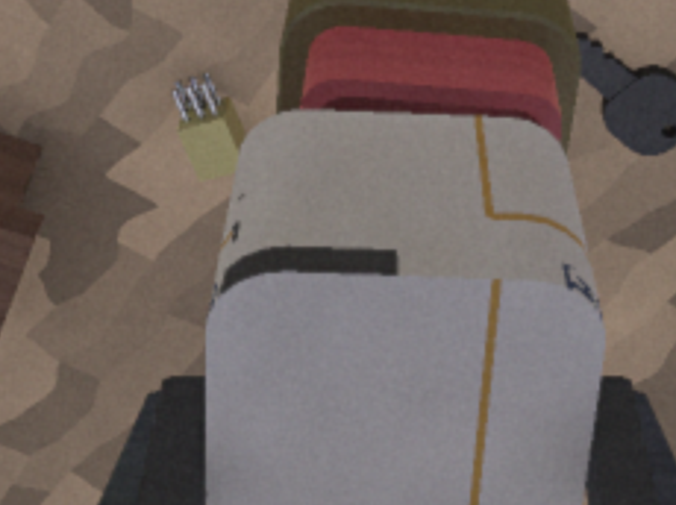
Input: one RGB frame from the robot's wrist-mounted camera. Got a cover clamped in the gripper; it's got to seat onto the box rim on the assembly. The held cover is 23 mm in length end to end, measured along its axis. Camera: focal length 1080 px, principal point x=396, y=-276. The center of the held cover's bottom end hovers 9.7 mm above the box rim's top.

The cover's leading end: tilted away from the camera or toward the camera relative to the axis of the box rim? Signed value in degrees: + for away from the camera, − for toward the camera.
1
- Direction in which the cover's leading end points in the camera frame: [-0.01, -0.32, 0.95]

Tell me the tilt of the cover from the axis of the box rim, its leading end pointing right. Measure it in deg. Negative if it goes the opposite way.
-1

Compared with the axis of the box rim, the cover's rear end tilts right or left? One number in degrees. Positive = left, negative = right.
-1
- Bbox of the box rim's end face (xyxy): [285, 75, 567, 350]
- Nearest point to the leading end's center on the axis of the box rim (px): x=419, y=282
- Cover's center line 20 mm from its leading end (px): x=397, y=434

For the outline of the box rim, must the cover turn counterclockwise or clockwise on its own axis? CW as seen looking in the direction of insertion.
Clockwise
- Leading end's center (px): x=396, y=276
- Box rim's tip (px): x=419, y=220

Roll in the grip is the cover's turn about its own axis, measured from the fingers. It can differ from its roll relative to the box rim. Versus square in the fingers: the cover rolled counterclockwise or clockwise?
Clockwise
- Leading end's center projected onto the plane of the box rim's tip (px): x=397, y=214

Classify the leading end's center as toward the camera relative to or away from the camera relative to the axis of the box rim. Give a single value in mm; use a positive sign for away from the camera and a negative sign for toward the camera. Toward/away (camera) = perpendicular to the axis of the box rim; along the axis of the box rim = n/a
-0.9

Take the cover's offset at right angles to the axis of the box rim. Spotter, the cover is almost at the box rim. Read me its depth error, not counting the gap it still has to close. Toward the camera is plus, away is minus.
+0.9 mm

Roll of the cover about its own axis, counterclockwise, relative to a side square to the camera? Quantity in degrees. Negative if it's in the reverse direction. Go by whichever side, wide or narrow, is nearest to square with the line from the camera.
-3
